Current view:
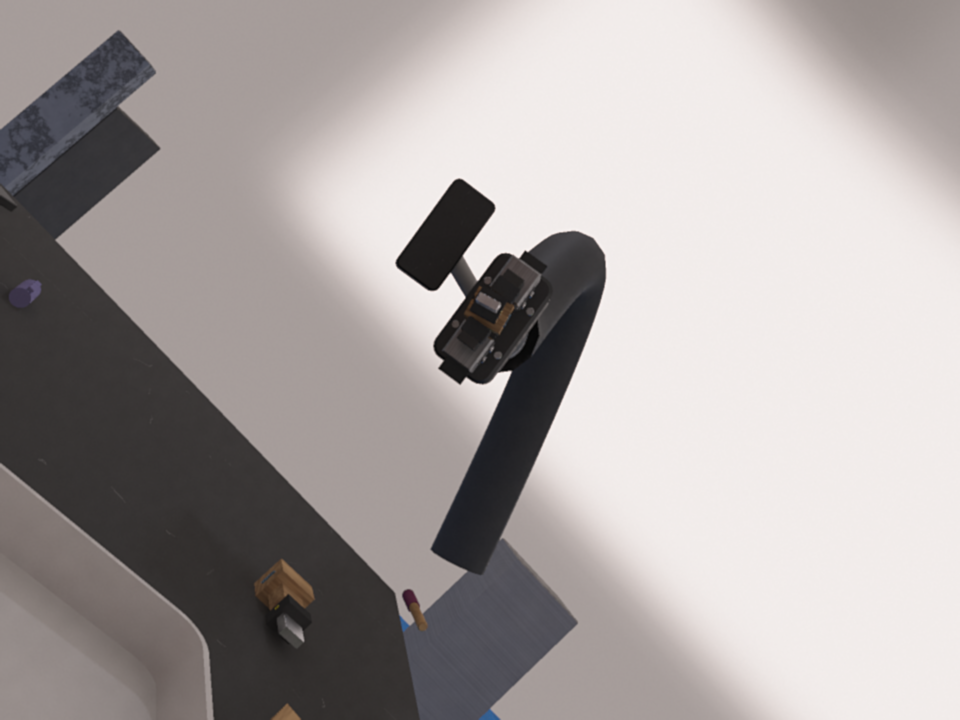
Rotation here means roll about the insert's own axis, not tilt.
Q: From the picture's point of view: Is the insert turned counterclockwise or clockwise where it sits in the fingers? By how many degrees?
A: Counterclockwise, 7°
